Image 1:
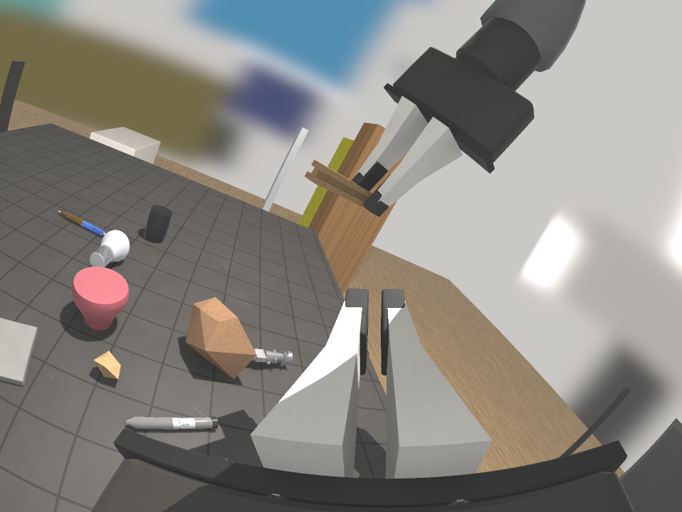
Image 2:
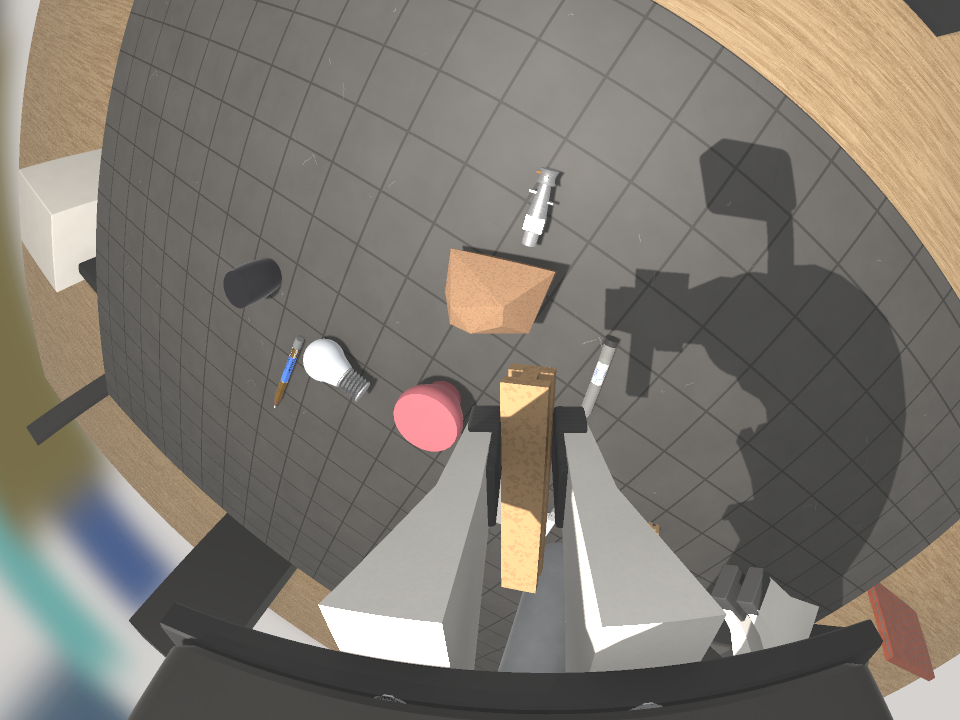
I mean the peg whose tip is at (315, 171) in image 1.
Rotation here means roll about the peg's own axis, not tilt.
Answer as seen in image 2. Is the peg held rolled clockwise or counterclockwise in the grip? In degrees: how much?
clockwise, 12°
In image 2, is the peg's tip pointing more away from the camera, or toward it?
away
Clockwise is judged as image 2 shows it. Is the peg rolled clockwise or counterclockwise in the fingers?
clockwise
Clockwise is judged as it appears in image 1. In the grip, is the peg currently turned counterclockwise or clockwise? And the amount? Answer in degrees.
counterclockwise, 12°
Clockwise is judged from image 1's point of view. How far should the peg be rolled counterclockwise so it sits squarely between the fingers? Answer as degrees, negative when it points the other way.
-12
